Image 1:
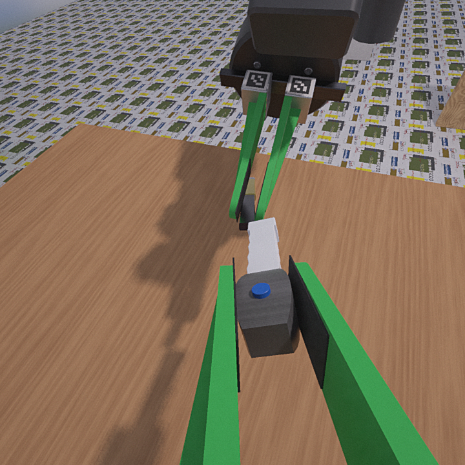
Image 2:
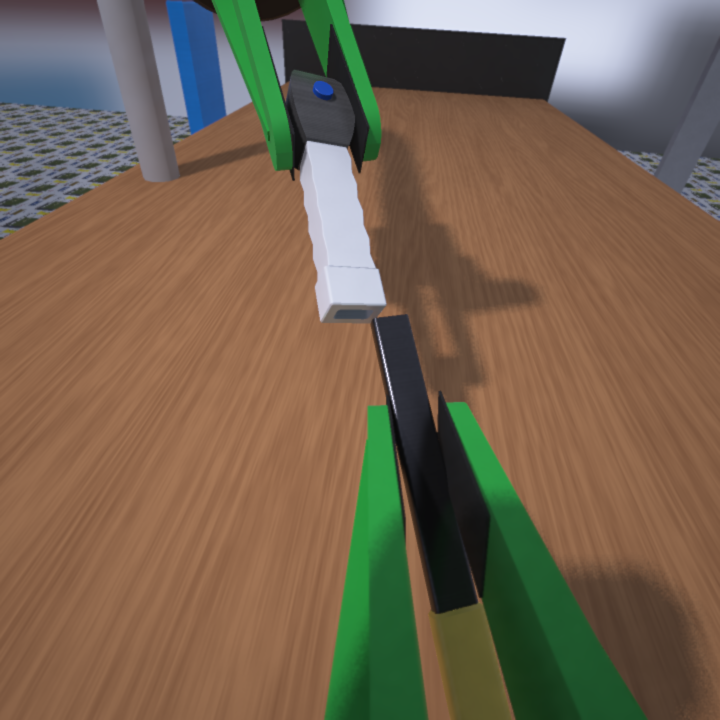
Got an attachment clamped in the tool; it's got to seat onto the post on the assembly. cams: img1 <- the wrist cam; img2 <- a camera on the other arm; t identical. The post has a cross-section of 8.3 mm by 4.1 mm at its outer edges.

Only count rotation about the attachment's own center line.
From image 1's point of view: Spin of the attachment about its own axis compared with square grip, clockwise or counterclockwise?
counterclockwise
